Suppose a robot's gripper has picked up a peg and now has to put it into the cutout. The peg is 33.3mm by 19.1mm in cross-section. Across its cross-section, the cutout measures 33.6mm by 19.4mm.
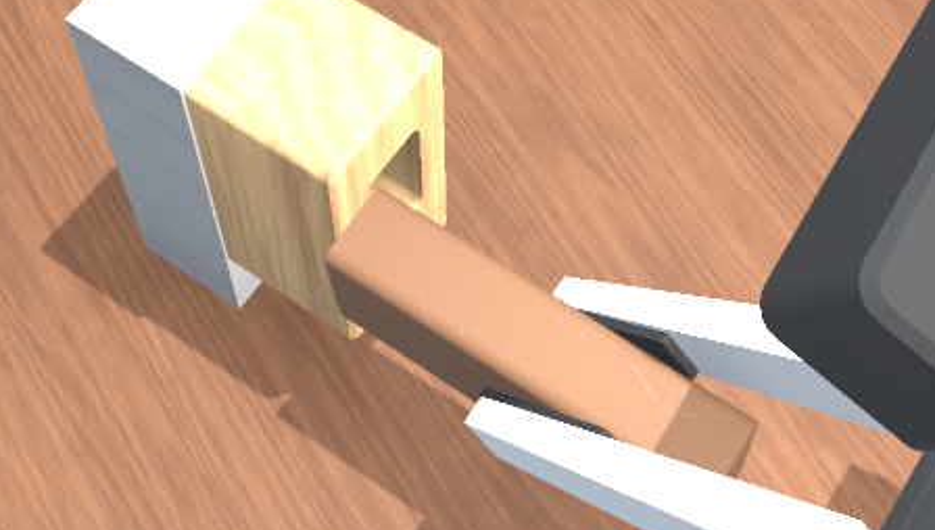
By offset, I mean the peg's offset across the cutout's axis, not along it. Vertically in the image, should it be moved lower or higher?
Higher
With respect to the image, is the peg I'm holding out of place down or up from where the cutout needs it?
down
